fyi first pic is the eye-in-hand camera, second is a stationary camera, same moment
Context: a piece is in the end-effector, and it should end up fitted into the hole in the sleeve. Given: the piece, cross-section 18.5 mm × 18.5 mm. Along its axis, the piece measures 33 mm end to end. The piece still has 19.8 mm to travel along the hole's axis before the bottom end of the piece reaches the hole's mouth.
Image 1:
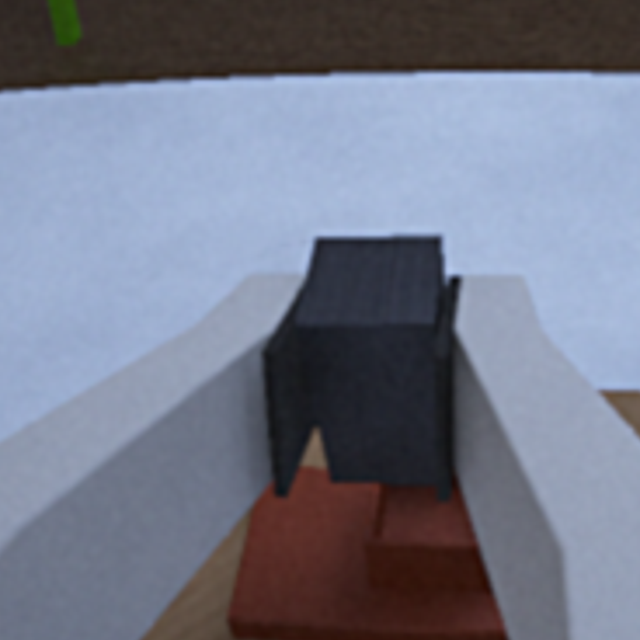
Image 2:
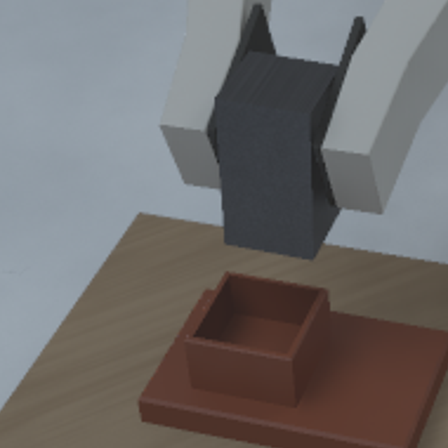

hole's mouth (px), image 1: (436, 492)
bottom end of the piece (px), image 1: (395, 438)
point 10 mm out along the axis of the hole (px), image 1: (434, 454)
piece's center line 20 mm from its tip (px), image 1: (381, 348)
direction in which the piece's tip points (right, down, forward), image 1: [0.06, 0.73, 0.68]
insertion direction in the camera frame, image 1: [0.03, 0.76, 0.65]
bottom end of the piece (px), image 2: (284, 226)
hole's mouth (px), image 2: (257, 313)
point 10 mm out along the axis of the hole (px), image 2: (253, 276)
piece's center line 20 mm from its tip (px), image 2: (281, 142)
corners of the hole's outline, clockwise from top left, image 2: (229, 274), (320, 290), (287, 354), (192, 336)
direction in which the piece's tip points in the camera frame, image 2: [-0.03, 0.78, 0.63]
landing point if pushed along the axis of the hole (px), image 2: (291, 301)
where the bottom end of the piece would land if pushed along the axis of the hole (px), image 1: (402, 516)
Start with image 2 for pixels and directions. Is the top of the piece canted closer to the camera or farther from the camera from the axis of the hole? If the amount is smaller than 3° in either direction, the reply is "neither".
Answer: neither
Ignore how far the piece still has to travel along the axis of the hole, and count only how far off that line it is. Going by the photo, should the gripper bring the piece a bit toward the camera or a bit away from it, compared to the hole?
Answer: A bit toward the camera, 3 mm.
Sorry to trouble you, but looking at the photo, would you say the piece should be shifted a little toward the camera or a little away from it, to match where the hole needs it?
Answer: toward
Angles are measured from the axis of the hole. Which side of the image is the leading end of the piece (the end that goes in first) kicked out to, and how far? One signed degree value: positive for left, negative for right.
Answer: 2°
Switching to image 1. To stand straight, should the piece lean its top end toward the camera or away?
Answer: away
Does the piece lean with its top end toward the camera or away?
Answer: toward
